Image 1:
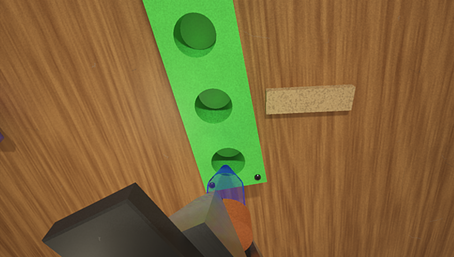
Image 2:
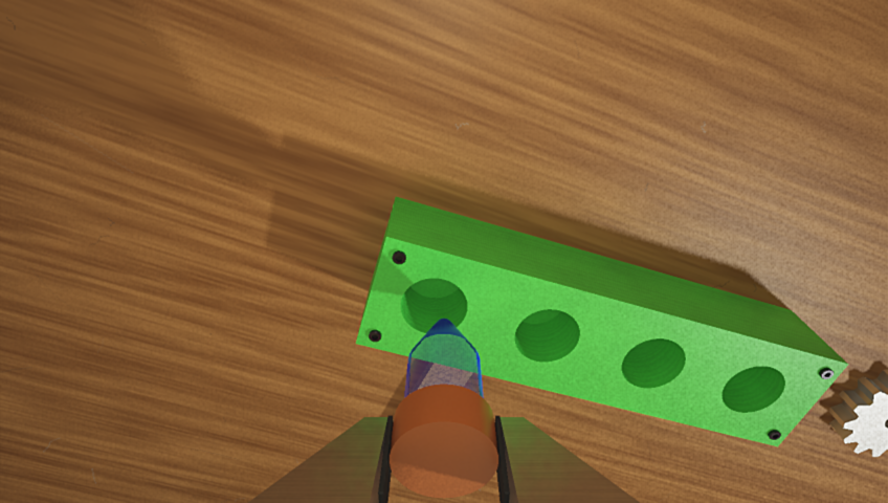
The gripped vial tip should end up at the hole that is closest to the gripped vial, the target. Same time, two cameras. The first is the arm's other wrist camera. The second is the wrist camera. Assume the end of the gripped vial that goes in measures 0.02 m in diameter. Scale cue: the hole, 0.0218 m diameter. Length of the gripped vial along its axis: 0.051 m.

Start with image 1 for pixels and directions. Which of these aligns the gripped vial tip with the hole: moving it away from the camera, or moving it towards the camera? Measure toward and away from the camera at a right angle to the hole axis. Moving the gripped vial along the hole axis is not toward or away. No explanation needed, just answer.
away
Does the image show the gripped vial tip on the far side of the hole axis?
no
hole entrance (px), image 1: [228, 162]
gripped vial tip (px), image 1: [225, 167]
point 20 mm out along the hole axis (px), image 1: [228, 182]
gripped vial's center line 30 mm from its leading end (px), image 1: [225, 203]
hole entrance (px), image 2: [434, 307]
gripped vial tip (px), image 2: [443, 325]
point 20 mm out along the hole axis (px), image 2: [432, 345]
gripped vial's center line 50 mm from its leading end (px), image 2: [443, 458]
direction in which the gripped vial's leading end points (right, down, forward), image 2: [0.00, -0.46, 0.89]
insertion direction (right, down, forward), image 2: [0.00, -0.46, 0.89]
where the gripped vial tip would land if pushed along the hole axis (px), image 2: [443, 307]
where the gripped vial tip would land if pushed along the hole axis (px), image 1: [225, 158]
